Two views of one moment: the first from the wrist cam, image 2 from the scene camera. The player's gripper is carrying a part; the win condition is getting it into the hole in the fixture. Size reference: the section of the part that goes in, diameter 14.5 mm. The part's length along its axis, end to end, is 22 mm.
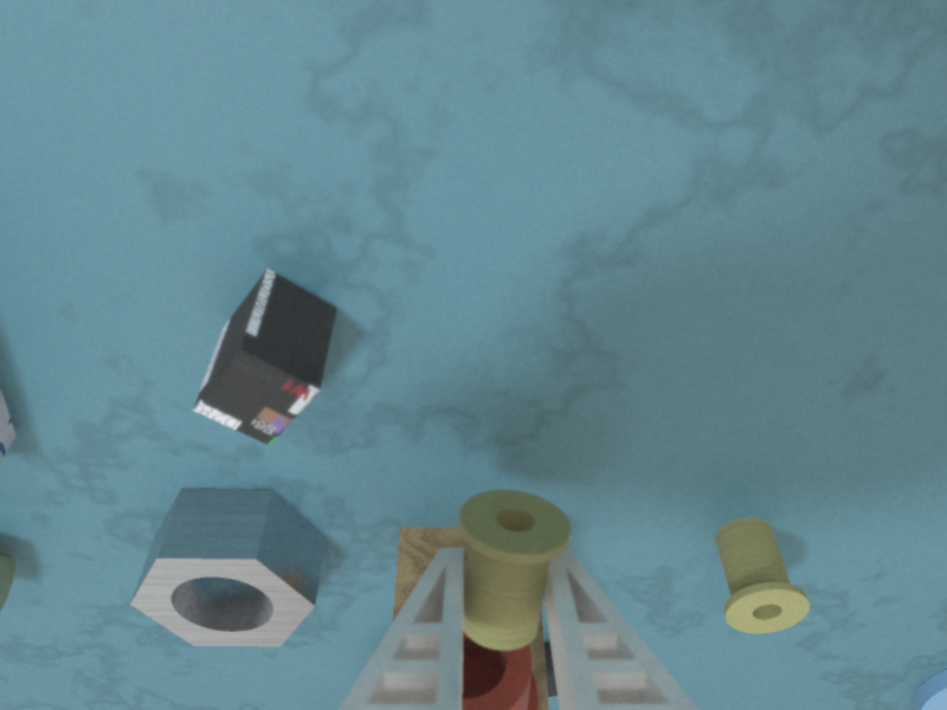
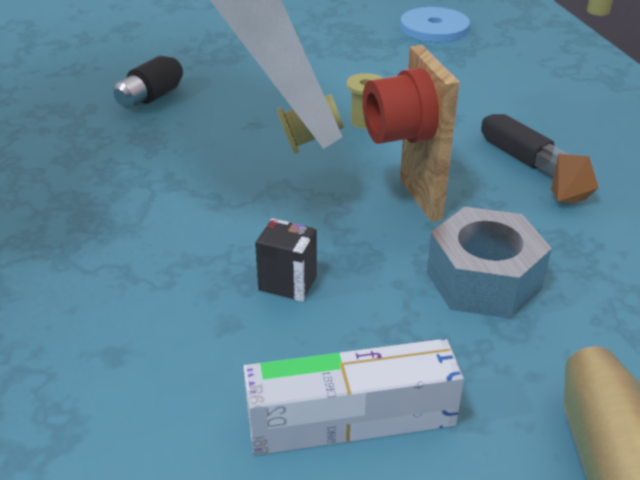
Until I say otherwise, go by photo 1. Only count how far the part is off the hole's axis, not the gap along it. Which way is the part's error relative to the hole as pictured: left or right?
Right

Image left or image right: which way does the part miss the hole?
Image right

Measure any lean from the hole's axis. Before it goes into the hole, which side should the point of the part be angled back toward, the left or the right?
It should be angled back toward the right.

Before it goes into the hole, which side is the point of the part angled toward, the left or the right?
It's angled toward the left.

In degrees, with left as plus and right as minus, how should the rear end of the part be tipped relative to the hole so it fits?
+6°

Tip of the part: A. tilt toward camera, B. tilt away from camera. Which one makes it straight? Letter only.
B
